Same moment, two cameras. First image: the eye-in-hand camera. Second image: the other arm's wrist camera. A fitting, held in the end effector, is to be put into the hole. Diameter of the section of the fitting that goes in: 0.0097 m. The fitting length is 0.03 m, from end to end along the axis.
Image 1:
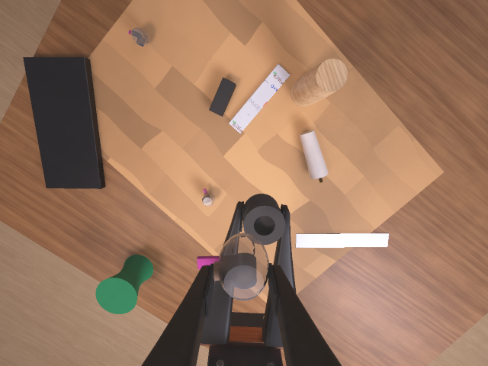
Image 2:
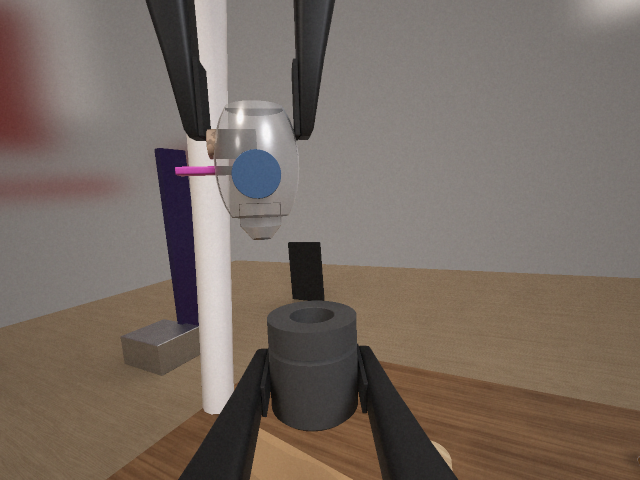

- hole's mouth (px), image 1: (264, 225)
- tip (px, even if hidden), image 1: (243, 241)
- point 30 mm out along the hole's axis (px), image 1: (271, 255)
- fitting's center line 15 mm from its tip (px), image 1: (243, 259)
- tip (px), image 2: (262, 238)
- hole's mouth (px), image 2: (311, 314)
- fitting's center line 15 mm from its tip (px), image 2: (258, 174)
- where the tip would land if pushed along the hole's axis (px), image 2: (266, 317)
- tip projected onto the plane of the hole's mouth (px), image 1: (243, 224)
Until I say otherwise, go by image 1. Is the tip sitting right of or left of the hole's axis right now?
left
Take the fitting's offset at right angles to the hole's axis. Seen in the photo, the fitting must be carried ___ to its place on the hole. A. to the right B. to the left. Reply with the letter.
A
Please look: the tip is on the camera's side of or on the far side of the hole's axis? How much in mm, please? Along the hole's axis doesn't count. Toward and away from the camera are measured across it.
1.9 mm to the camera's side
